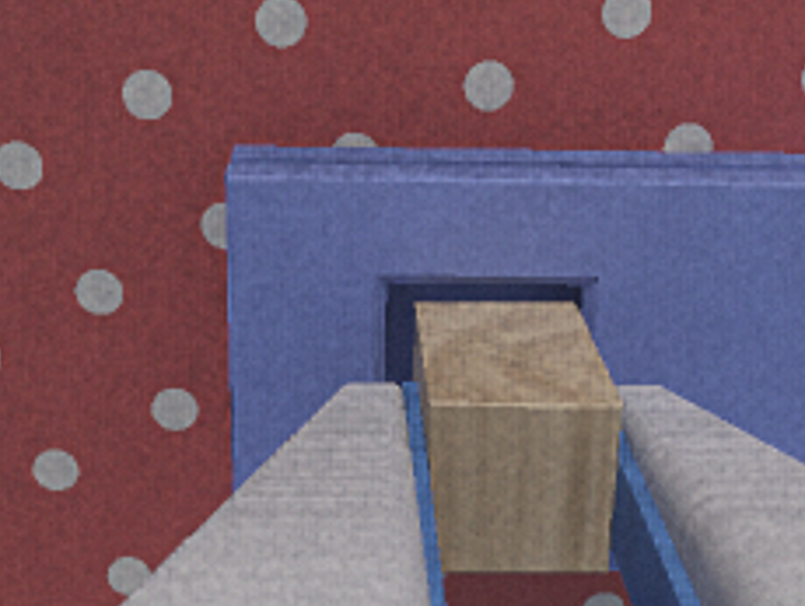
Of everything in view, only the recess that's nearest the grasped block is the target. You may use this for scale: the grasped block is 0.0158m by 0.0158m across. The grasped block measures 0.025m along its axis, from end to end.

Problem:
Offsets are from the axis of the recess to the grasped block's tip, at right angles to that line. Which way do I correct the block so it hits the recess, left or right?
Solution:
left

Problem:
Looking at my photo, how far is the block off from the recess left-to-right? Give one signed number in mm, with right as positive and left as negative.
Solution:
+1 mm
